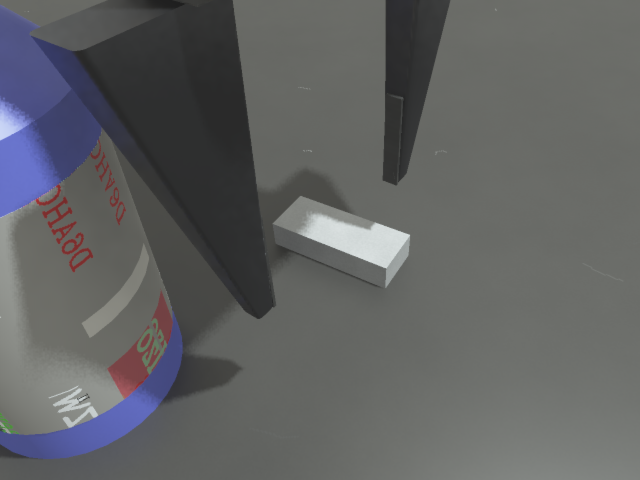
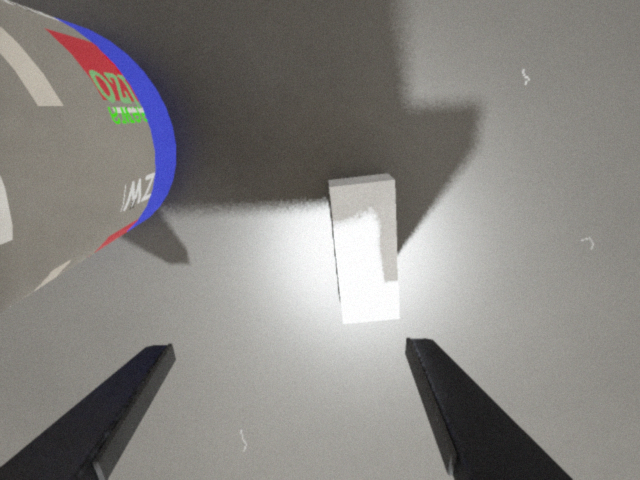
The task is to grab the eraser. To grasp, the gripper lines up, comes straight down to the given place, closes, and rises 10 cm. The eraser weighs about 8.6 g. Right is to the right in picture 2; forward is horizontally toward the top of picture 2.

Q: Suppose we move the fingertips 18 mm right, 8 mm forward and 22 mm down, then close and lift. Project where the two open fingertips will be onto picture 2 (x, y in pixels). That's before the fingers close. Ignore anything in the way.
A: [251, 287] and [446, 281]

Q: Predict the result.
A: The fingers miss it, and close on air.
